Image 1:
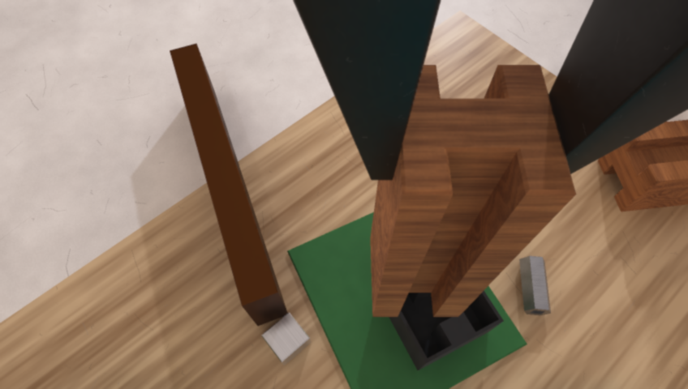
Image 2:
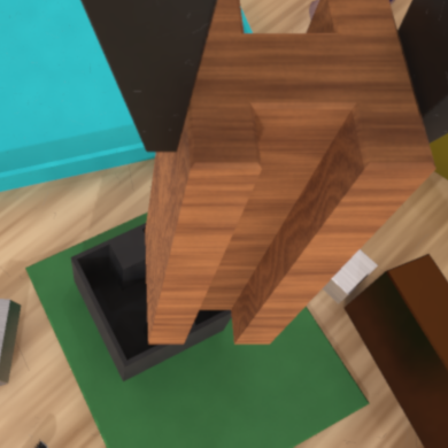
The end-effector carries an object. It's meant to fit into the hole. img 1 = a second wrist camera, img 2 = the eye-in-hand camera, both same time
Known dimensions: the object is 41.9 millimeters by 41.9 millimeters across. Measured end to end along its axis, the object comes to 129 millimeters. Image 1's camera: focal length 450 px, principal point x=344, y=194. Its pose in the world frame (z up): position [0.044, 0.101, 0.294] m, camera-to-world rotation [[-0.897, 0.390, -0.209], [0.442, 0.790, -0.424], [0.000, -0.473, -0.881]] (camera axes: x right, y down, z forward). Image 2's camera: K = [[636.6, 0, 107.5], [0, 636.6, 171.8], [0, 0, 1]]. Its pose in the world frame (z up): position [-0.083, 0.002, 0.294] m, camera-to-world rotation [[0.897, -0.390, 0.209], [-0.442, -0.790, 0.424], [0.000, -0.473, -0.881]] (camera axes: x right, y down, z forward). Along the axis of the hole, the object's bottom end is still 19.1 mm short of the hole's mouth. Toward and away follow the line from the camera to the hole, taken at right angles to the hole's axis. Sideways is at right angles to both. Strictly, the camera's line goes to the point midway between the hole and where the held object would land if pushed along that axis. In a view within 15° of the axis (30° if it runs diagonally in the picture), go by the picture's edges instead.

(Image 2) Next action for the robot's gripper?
Twist the object 26° counterclockwise, as seen from its upper end. Shift the object 1.92 cm left and 0.14 cm away from the camera. Then slide it straight in.
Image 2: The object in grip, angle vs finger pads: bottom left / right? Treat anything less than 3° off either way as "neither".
neither
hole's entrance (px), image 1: x=441, y=300
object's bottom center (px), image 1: x=412, y=276
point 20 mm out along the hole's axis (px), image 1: x=448, y=290
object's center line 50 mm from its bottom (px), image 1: x=428, y=238
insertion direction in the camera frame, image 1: [0.00, 0.47, 0.88]
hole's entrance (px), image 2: x=151, y=283
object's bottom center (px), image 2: x=204, y=286
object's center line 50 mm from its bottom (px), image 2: x=227, y=232
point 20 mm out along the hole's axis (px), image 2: x=154, y=266
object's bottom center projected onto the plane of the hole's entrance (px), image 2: x=197, y=301
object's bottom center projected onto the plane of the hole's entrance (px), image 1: x=407, y=287
